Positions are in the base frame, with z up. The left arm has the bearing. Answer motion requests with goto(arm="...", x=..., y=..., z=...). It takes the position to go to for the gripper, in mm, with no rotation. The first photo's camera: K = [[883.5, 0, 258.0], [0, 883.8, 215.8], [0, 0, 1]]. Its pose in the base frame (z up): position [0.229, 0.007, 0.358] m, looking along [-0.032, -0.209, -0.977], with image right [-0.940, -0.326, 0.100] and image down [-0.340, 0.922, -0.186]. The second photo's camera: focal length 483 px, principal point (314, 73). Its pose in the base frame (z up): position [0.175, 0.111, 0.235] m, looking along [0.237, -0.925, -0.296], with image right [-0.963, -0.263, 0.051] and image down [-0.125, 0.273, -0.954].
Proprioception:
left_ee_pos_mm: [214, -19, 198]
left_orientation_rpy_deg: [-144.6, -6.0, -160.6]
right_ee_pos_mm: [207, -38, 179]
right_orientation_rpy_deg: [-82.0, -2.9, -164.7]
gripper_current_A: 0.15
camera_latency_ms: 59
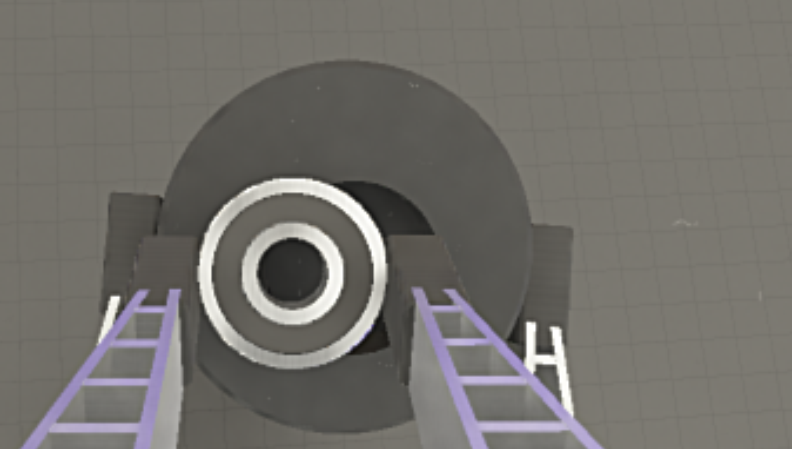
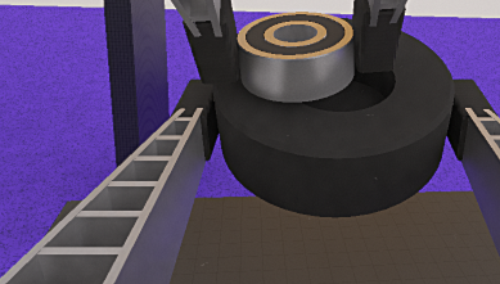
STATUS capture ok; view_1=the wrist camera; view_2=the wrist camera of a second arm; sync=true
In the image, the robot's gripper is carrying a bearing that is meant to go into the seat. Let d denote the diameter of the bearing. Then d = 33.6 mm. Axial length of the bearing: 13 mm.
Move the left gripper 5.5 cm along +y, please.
goto(arm="left", x=214, y=36, z=198)
